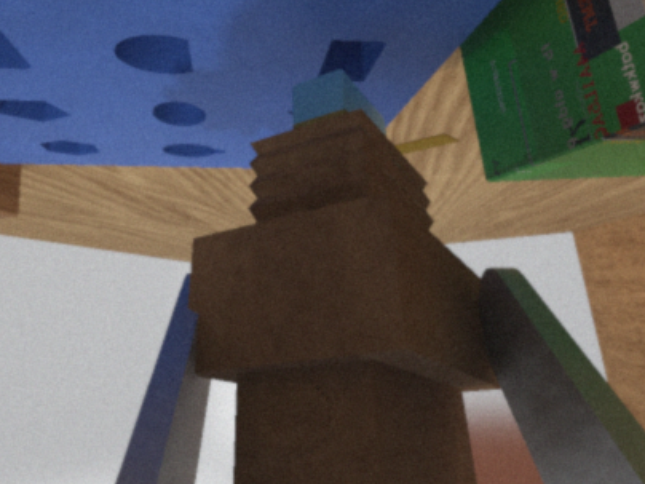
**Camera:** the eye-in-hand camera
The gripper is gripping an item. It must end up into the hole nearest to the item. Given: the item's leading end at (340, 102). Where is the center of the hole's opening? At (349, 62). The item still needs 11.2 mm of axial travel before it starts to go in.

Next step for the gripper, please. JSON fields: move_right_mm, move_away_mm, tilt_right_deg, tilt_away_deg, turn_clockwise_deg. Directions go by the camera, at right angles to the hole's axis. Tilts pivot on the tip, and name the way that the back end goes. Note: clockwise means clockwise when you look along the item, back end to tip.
{"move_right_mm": 2.4, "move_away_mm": 3.6, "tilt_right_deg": -2, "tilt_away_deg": 14, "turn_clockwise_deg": 36}

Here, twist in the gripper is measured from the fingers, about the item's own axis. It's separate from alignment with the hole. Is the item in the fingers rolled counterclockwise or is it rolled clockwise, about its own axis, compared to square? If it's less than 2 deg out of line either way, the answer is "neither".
Counterclockwise

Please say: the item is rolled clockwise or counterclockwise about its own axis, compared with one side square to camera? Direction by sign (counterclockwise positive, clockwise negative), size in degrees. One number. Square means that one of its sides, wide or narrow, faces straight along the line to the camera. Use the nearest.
+24
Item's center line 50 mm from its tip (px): (357, 329)
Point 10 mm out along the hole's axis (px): (350, 101)
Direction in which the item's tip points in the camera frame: [-0.02, -0.84, 0.54]
